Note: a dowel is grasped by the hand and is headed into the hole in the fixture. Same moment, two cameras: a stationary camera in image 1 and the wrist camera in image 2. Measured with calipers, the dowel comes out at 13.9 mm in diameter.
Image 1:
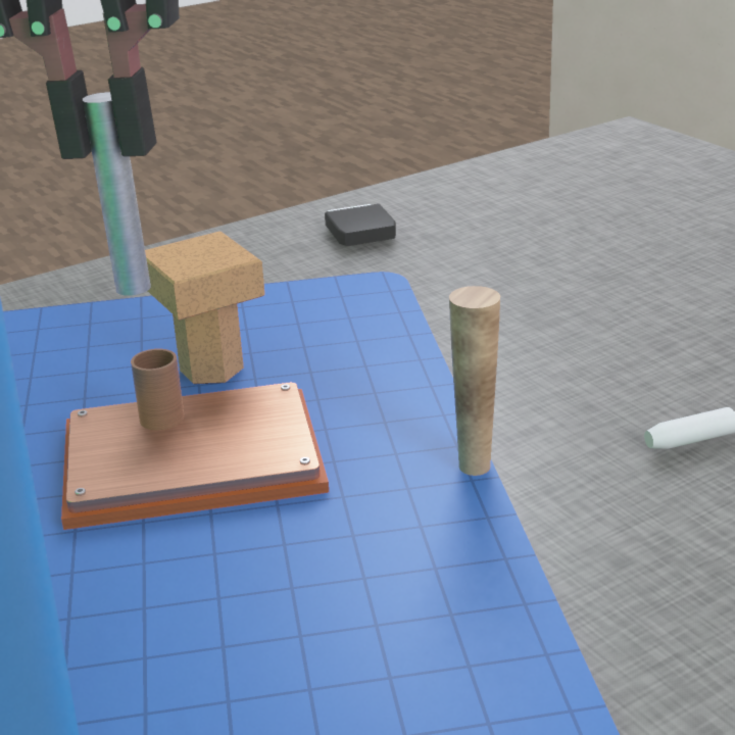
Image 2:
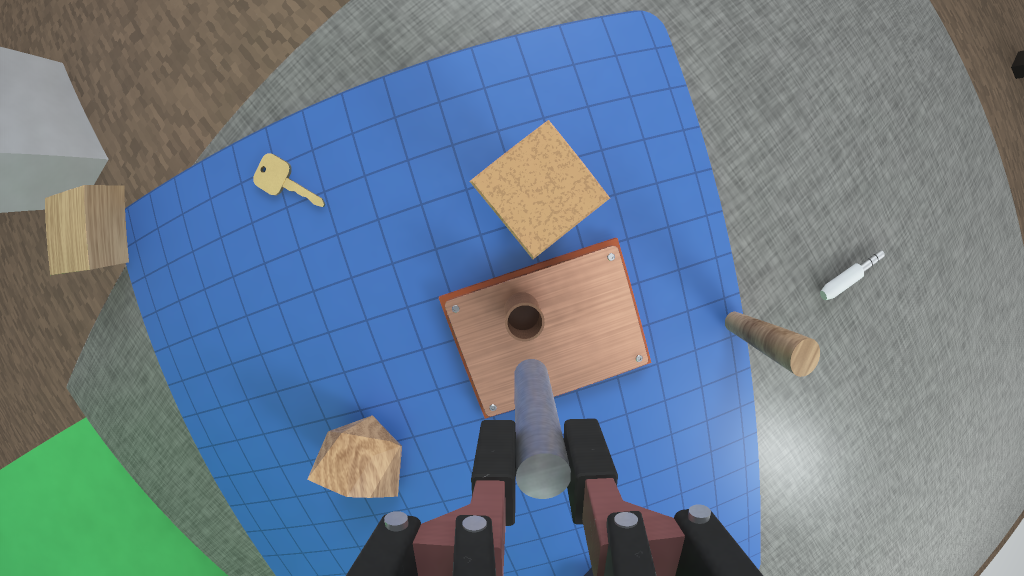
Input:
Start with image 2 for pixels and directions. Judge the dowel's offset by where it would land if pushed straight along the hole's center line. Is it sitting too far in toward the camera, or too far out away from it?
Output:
Too far out away from it
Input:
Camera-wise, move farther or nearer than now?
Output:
Nearer
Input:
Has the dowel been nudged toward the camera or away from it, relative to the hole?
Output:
Away from it
